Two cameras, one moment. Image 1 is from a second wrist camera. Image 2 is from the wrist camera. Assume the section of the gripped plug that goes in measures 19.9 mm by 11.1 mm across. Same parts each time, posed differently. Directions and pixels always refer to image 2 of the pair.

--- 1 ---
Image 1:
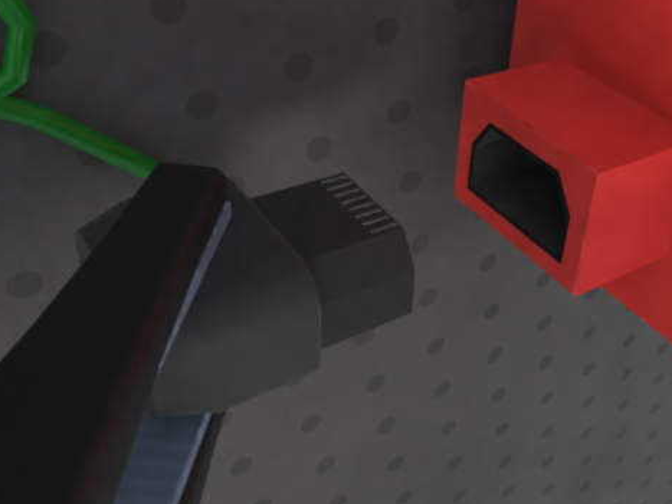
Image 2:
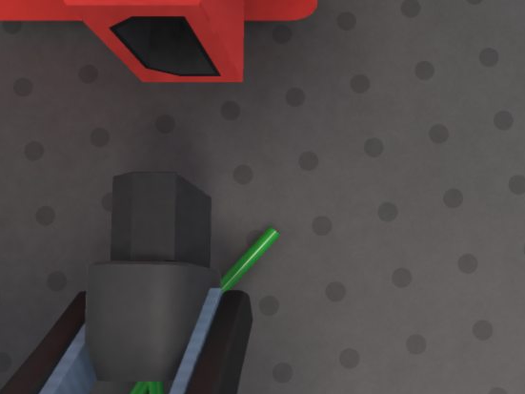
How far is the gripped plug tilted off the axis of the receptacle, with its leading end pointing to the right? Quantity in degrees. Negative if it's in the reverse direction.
0
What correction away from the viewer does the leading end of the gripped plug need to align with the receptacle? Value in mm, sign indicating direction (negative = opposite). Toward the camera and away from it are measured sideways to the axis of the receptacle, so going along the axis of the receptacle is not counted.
0.0

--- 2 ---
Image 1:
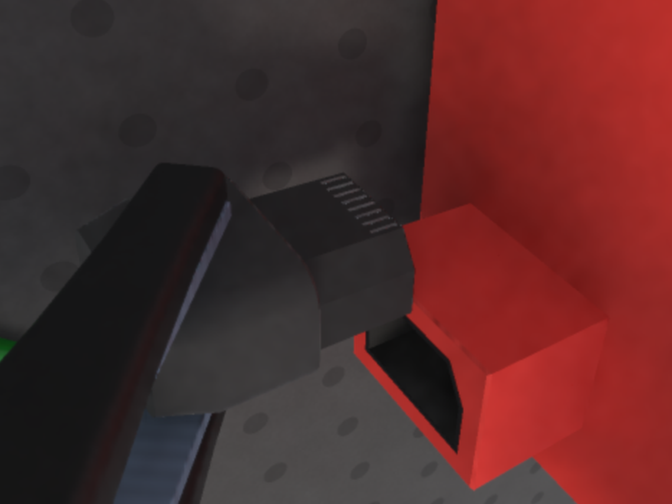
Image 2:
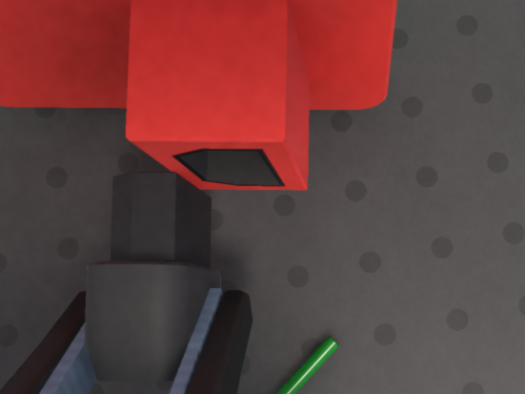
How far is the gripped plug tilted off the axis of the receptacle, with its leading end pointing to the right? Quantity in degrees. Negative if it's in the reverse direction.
-1
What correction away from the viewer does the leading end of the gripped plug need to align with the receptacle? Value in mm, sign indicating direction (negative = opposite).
-13.8
